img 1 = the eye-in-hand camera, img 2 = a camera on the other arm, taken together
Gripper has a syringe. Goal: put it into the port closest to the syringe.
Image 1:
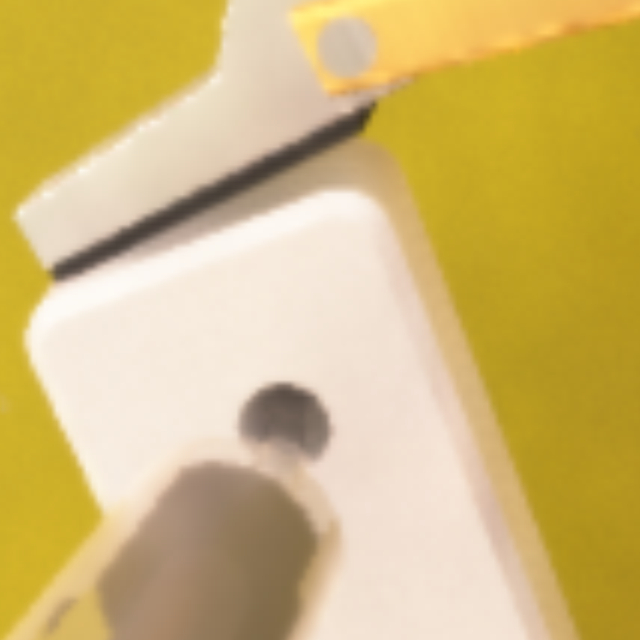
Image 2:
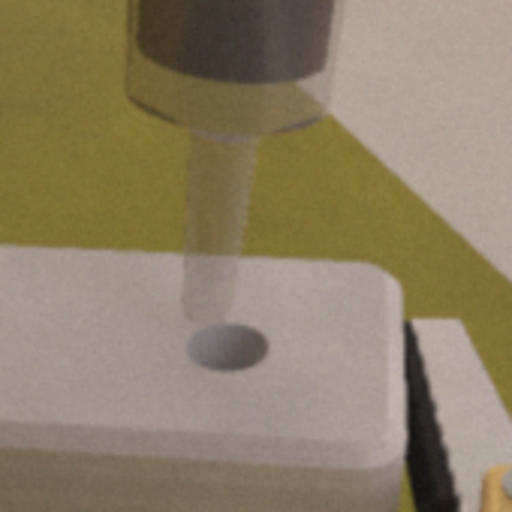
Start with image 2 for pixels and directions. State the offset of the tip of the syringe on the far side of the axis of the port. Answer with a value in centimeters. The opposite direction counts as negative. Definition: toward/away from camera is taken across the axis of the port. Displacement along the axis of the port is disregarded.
0.10

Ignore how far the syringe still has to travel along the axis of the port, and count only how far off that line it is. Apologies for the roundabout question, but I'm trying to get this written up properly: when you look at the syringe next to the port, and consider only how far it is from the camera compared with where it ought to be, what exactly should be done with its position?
Move it closer to the camera

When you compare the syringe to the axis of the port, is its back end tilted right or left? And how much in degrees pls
6 degrees right

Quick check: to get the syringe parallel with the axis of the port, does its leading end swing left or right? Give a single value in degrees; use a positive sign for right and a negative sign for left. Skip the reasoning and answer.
6

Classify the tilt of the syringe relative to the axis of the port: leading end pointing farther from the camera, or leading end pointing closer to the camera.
Closer

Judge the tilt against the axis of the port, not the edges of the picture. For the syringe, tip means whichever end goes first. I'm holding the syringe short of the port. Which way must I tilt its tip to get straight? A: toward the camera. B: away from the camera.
B

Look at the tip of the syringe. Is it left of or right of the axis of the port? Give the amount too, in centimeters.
0.18 cm left

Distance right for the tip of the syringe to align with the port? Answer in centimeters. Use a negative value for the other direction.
0.18
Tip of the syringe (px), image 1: [281, 466]
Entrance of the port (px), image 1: [284, 428]
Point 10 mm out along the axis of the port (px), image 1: [271, 473]
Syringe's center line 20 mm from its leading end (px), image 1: [232, 545]
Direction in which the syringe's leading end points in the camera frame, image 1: [0.14, -0.44, 0.89]
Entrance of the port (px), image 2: [227, 346]
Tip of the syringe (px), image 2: [206, 312]
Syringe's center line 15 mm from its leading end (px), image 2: [221, 158]
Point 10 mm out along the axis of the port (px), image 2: [226, 251]
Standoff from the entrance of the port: 0.31 cm
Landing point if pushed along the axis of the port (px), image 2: [207, 340]
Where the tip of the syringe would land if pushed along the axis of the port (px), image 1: [284, 453]
